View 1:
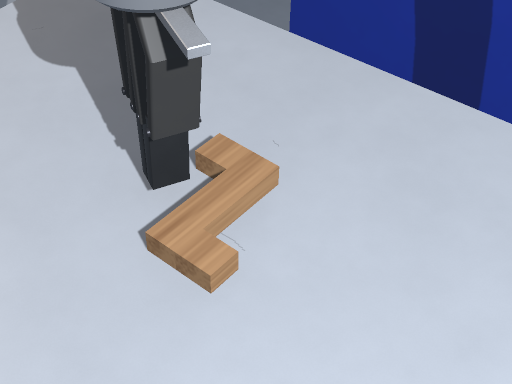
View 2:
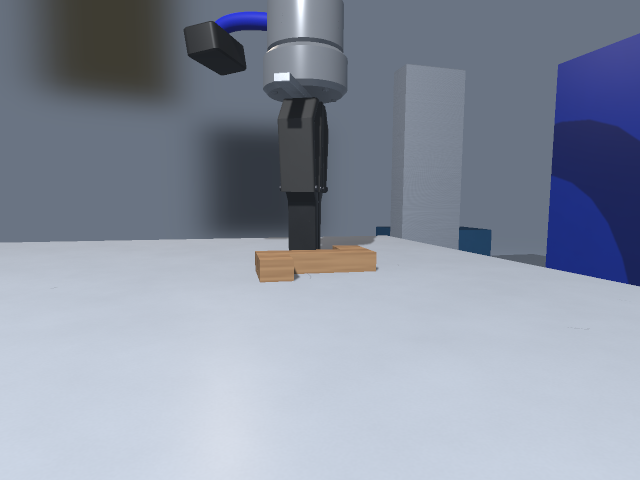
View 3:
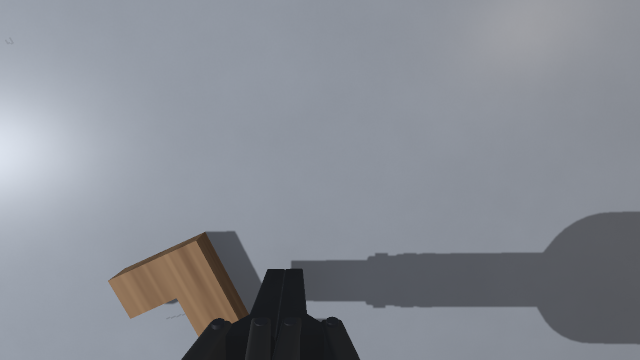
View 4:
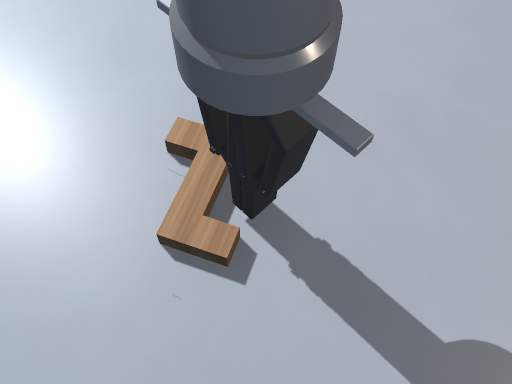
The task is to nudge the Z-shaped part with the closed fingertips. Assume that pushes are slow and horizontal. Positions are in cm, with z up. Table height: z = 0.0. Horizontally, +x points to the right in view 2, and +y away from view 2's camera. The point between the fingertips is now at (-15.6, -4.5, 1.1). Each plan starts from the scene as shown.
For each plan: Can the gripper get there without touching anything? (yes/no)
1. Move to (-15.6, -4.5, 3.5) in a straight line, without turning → yes
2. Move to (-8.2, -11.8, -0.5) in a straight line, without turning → no
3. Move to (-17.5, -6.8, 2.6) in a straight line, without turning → yes
